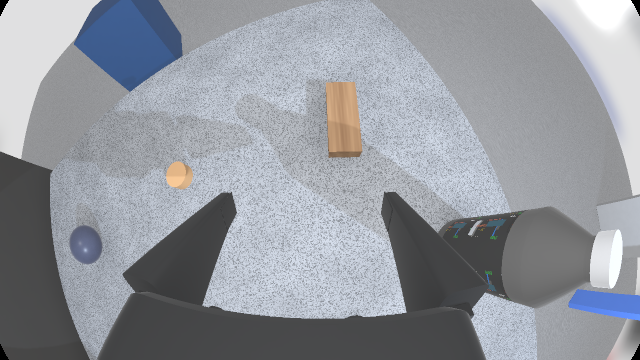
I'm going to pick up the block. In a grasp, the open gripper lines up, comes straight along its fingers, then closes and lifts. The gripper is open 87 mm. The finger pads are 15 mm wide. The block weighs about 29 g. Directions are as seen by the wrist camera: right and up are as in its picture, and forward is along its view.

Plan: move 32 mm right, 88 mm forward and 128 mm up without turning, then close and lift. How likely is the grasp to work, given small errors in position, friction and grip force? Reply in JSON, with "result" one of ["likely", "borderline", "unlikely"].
{"result": "unlikely"}

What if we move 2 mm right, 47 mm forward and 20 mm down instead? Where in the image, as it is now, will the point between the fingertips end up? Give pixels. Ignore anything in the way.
(312, 222)

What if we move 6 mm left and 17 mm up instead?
(295, 173)

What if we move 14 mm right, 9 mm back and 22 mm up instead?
(332, 162)

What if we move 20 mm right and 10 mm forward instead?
(340, 201)

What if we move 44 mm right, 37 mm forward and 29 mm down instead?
(368, 236)

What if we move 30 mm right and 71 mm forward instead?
(345, 195)

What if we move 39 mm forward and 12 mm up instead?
(309, 181)

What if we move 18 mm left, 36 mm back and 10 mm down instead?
(259, 234)
